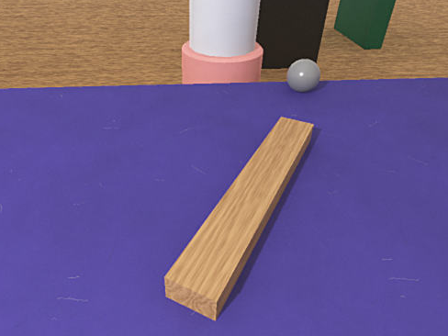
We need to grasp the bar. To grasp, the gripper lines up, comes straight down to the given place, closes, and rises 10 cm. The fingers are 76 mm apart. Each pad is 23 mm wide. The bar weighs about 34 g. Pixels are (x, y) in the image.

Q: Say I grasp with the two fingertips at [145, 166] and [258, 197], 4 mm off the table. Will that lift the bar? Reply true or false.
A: false
